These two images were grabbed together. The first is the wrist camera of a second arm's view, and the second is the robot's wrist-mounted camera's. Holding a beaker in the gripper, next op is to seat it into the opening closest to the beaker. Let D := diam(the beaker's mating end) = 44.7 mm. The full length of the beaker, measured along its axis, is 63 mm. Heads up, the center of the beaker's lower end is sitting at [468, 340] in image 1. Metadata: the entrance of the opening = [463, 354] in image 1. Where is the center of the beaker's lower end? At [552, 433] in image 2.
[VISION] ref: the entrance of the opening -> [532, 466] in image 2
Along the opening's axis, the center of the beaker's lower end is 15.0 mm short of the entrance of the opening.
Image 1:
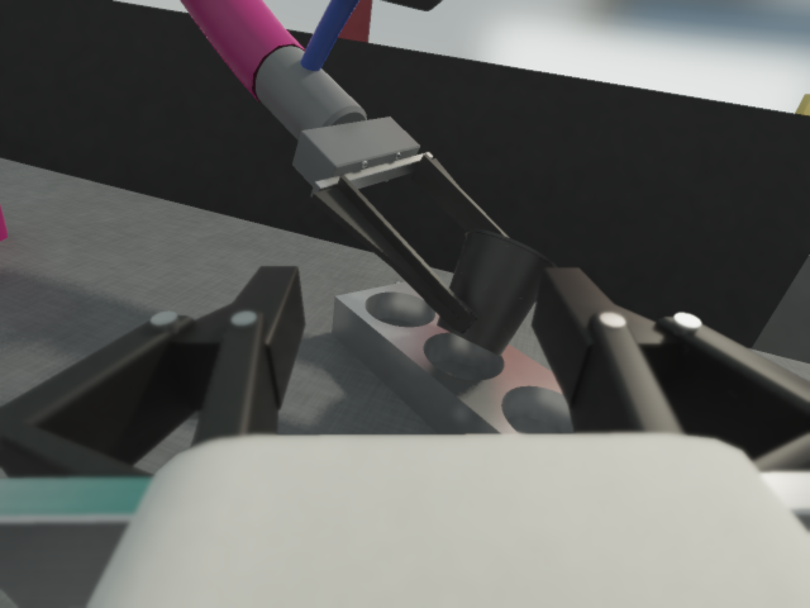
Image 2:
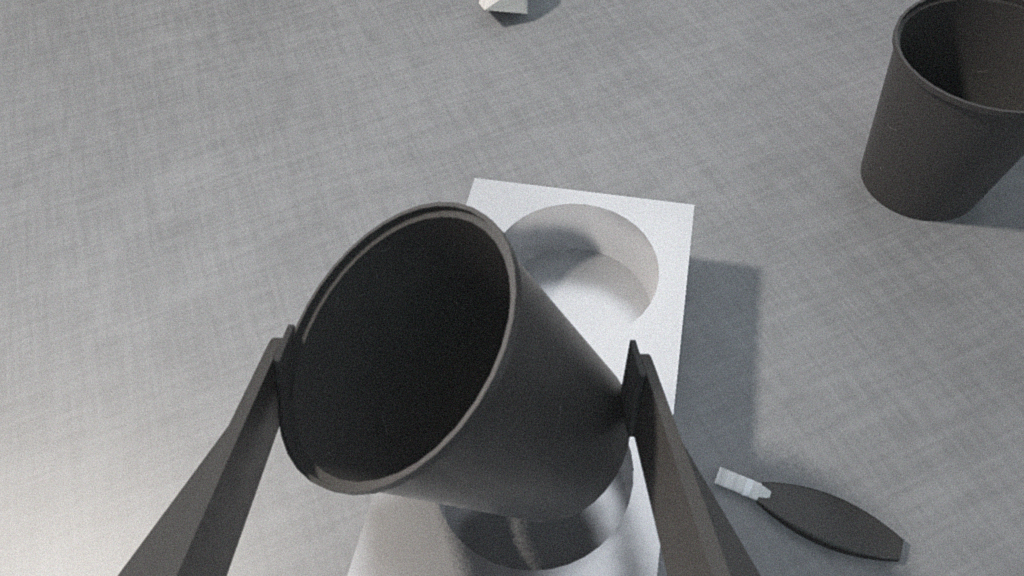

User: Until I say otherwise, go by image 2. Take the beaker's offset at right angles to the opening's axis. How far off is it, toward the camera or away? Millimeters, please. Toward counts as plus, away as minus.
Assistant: -2.8 mm
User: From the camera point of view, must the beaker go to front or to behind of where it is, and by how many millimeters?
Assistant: To front, 2.8 mm
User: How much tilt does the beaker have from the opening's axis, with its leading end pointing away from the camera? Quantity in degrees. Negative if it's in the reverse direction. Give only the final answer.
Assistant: 1
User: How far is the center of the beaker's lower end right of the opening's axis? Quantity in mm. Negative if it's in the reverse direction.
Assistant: 5.7
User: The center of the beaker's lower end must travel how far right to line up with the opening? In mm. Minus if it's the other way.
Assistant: -5.7
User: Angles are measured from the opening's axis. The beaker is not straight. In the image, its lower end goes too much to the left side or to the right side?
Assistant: right
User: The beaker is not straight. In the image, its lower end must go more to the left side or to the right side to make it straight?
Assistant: left
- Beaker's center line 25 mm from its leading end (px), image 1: [485, 305]
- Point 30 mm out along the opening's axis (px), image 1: [473, 315]
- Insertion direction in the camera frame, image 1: [-0.15, 0.88, 0.46]
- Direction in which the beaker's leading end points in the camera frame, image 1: [-0.43, 0.90, -0.01]
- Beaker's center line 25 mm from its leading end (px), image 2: [496, 400]
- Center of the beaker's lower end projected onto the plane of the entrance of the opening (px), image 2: [553, 456]
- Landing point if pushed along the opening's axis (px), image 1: [463, 359]
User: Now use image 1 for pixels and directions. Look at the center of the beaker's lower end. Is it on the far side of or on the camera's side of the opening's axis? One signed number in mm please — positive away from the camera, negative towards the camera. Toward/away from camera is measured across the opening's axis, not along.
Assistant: -6.4
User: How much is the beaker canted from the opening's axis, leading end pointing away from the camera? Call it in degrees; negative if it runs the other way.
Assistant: -30
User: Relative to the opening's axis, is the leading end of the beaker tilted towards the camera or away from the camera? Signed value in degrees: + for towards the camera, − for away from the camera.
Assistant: 30
